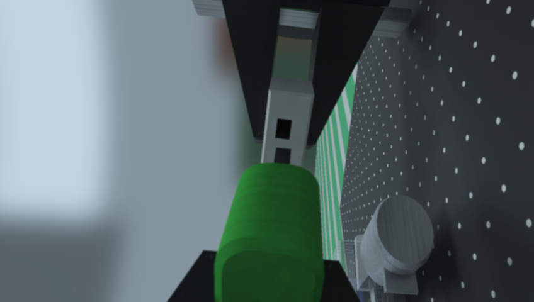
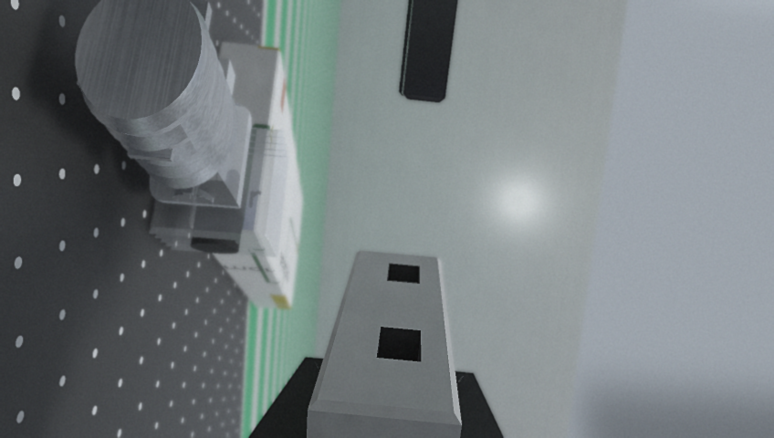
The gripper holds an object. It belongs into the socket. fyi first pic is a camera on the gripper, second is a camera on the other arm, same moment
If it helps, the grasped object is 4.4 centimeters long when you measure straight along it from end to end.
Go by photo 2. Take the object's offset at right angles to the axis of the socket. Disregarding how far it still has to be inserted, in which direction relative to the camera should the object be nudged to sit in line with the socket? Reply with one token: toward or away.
away

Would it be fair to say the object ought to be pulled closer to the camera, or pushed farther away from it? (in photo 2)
pushed

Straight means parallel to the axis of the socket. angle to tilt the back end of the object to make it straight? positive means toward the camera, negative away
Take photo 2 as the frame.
+3°

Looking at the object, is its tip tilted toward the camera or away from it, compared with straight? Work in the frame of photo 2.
toward
